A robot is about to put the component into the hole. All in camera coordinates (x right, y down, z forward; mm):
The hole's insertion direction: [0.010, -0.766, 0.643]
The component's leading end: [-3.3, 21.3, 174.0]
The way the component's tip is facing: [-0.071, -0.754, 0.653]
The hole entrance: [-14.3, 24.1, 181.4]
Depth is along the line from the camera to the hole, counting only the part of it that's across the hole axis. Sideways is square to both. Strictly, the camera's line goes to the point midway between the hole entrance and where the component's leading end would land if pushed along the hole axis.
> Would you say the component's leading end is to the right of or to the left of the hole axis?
right

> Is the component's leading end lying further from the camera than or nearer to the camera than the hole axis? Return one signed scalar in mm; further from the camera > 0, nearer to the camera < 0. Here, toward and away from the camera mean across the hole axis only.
-8.2

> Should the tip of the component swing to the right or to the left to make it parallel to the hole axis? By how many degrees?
5° right

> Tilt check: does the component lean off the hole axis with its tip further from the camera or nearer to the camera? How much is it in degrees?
1° further
